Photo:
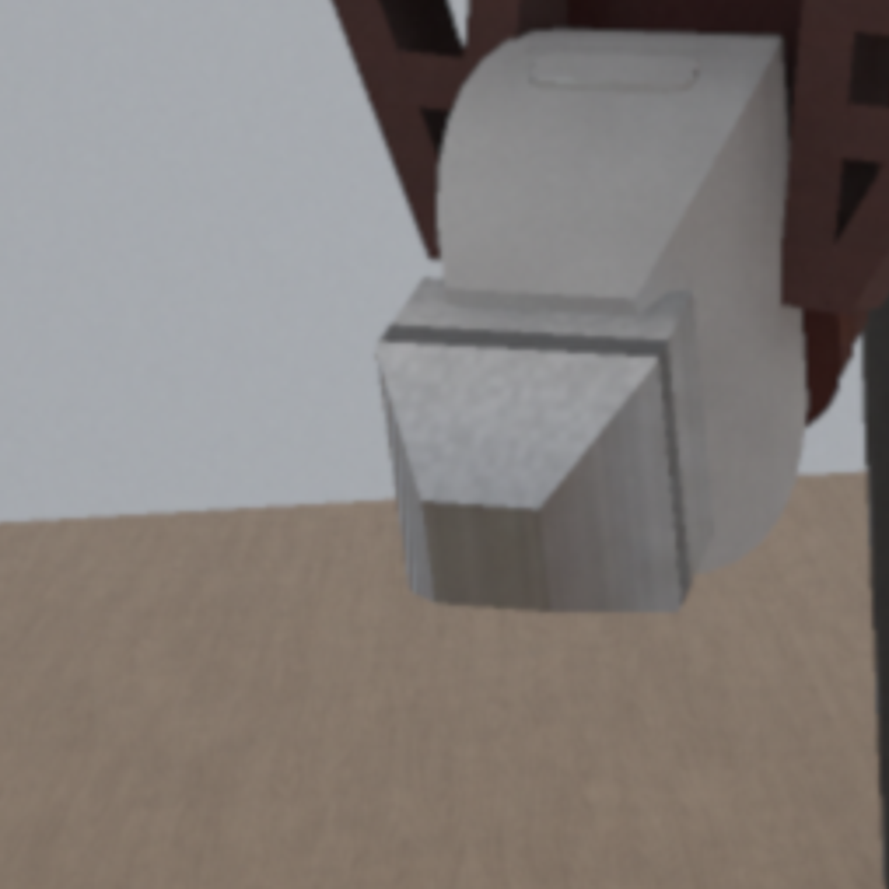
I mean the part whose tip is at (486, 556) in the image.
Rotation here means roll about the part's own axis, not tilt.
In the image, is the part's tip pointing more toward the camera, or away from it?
toward
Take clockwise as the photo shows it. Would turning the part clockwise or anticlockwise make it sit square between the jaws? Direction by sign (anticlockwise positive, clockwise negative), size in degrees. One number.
-5
